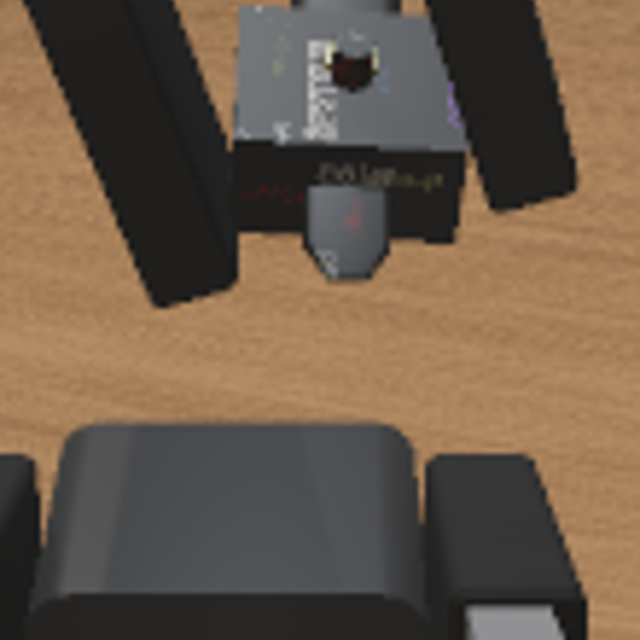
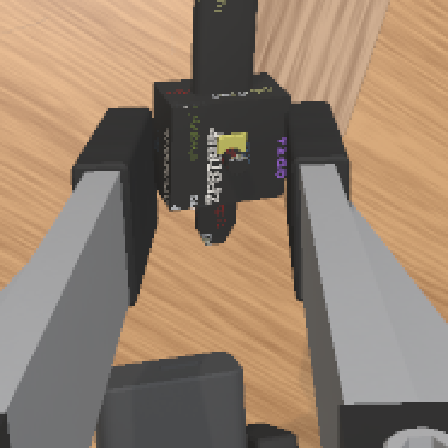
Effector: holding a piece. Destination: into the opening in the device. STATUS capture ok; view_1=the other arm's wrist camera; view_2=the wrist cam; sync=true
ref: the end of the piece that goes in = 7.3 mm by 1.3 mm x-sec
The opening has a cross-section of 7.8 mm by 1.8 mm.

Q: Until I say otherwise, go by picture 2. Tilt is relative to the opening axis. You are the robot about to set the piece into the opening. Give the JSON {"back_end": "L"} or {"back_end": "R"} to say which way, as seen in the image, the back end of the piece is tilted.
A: {"back_end": "R"}

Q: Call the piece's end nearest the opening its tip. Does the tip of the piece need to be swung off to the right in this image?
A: Yes.

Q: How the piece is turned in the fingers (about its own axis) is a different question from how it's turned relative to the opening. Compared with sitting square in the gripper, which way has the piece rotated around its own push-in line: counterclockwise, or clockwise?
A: It has rotated counterclockwise, by 21 degrees.

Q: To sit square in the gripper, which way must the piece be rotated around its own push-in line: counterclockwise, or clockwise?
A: It must be rotated clockwise, by 21 degrees.

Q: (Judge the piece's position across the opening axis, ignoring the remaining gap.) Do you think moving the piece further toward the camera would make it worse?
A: Yes

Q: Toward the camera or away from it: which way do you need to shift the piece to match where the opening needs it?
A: Away

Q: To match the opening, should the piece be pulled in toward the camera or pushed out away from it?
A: Pushed out

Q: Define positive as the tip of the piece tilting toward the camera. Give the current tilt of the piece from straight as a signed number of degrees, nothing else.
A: -19

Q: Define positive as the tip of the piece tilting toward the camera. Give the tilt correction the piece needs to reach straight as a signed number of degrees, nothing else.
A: 19

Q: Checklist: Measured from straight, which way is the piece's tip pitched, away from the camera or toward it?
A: The tip is pitched 19° away from the camera.

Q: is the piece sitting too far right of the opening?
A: yes

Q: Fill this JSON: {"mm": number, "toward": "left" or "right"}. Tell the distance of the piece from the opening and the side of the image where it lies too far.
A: {"mm": 7.2, "toward": "right"}
